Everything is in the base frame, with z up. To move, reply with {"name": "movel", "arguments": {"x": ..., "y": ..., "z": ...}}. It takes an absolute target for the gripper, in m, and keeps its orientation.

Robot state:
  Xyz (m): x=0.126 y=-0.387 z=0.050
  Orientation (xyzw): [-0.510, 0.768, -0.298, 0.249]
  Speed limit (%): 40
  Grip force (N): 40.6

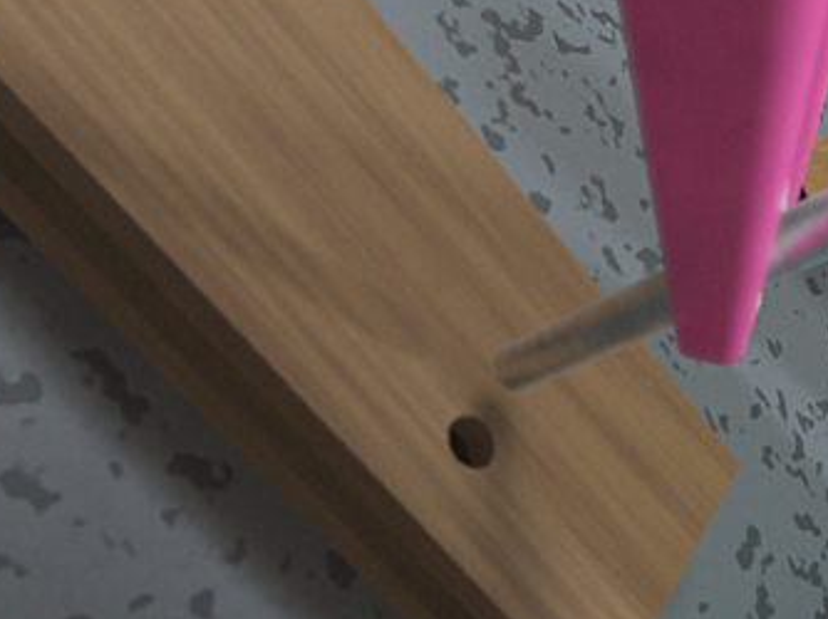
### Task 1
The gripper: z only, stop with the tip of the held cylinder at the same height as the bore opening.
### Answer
{"name": "movel", "arguments": {"x": 0.126, "y": -0.387, "z": 0.045}}
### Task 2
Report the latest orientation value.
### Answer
[-0.510, 0.768, -0.298, 0.249]
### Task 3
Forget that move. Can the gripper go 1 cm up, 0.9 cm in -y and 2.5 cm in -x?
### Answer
{"name": "movel", "arguments": {"x": 0.101, "y": -0.396, "z": 0.060}}
